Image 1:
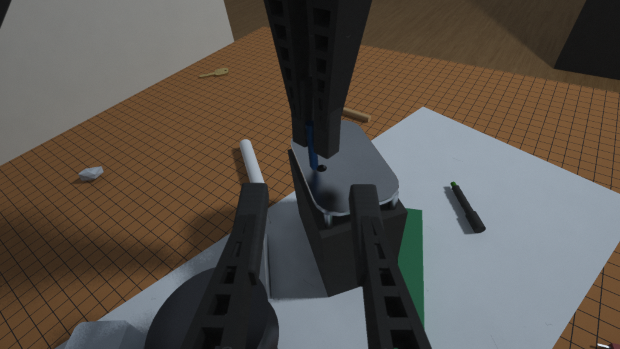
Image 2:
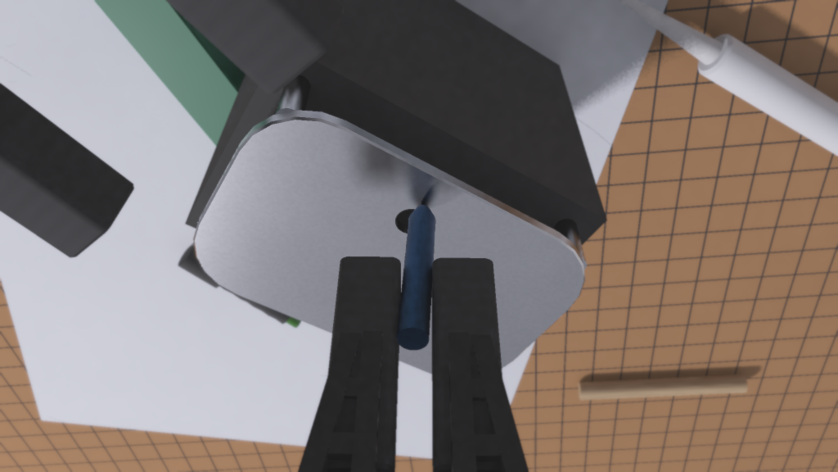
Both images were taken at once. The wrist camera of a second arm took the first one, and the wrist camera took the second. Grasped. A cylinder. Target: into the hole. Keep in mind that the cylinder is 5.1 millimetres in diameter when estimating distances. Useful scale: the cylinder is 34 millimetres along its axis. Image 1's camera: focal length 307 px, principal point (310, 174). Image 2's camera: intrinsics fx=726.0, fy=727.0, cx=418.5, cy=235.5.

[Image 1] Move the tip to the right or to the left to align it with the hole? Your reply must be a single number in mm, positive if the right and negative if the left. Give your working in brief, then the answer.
Tip at (314, 168), hole at (321, 168)
Gap along the axis ≈ 1.3 mm
Pushed straight in, it lands at (314, 170)
Its miss has a component of 7.1 px to the left
Scale that way ≈ 1.69 px/mm
Offset = 7.1 / 1.69 = 4.2 mm
=> +4.2
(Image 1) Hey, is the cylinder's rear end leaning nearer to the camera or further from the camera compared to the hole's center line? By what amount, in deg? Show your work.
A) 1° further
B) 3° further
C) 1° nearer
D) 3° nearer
If it were straight, the cylinder would be seen about 46° from end-on
It's seen about 43° from end-on
Its rear end leans 46 - 43 = 3° nearer to the camera, so its tip points further from the camera
=> D
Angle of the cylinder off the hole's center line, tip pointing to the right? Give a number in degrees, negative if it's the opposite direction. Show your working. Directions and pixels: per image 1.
Tip at (314, 168)
30 mm back along its center line: (310, 128)
If it were straight, that would be at (309, 127)
The difference has a component of 0.7 px to the right
At about 1.93 px/mm, that's 0.7 / 1.93 = 0.4 mm
Its rear end leans asin(0.4 / 30) = 1° that way, so its tip points to the left
=> -1
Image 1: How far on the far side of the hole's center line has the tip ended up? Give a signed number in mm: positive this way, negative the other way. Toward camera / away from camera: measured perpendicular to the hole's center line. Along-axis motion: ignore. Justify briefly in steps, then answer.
Image 1: tip at (314, 168), hole at (321, 168)
Image 2: tip at (422, 210), hole at (411, 221)
Let g be the gap along the axis, d the offset away from image 1's camera, and s the offset to the right in image 1
s ≈ -4.2 mm
In image 1 it looks 0.2 mm out along the axis: 0.72 g + 0.69 d + 0.01 s = 0.2
In image 2 it looks 2.2 mm across the axis (right is positive): 0.72 d - 0.7 s = 2.2
Solving: g = 1.3 mm, d = -1.0 mm
=> -1.0
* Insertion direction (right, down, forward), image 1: [0.09, 0.70, 0.70]
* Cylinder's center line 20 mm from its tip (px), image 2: (417, 280)
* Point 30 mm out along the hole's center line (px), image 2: (408, 335)
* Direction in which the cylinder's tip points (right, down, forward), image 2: [0.05, -0.62, 0.78]
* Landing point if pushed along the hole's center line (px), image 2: (422, 206)
